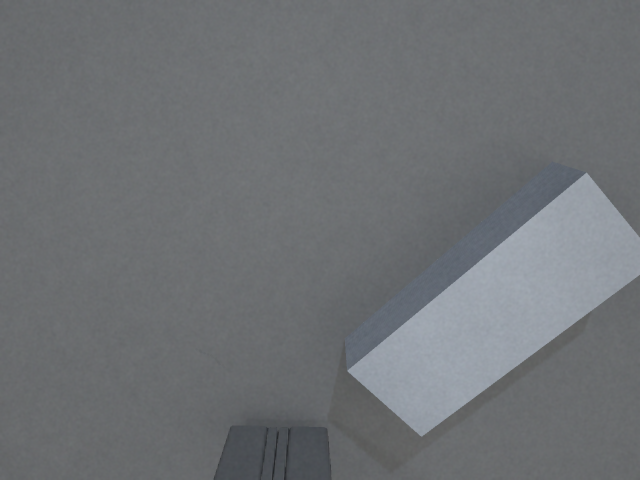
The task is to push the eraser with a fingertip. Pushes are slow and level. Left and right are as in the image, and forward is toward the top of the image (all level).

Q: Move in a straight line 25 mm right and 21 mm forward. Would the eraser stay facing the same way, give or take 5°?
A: Yes.

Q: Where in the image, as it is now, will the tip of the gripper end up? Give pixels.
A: (385, 367)

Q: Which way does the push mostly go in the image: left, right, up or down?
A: right

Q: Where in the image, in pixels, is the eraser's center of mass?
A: (484, 303)

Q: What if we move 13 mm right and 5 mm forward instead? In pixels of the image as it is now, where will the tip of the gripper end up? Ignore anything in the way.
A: (333, 423)

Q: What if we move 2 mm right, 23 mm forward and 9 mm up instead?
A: (279, 383)

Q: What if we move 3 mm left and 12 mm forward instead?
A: (263, 399)
